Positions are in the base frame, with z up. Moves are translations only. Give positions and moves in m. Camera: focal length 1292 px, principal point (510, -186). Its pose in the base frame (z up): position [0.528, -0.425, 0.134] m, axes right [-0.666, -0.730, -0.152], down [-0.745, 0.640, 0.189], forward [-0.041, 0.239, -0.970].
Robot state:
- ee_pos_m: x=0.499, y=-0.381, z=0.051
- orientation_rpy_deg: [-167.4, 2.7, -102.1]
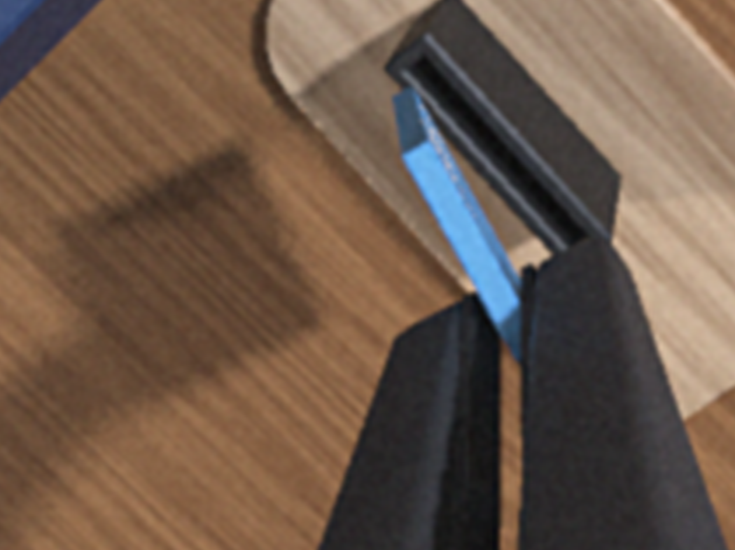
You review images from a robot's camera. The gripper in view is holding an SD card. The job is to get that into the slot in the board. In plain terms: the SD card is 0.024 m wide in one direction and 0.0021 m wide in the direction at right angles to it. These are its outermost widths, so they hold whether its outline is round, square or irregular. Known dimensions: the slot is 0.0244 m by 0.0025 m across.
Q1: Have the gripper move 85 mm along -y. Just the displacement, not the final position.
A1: x=0.000, y=-0.085, z=0.000
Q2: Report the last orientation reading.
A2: [-167.4, 2.7, -102.1]
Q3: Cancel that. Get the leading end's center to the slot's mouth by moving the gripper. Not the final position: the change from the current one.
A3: x=-0.001, y=-0.001, z=-0.009
